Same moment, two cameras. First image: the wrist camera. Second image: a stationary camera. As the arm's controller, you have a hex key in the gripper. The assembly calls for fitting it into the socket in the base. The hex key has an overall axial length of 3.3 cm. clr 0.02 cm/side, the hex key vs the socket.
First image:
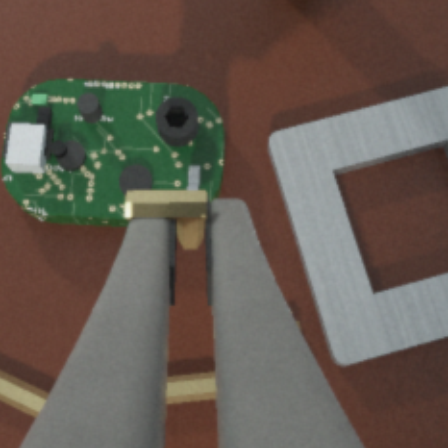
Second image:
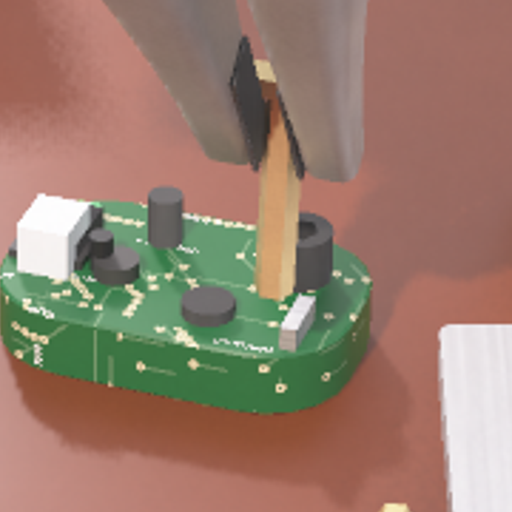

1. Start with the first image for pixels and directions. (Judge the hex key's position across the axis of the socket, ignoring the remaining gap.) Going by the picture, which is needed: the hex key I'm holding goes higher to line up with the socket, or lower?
higher
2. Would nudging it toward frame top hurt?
No
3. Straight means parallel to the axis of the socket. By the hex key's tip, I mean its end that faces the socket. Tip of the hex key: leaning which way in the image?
Left
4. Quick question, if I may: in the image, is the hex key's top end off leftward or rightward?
It is off 2° rightward.
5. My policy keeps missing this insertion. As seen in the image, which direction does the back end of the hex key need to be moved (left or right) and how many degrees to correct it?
Left, 2 degrees
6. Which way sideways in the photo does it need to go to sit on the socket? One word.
left
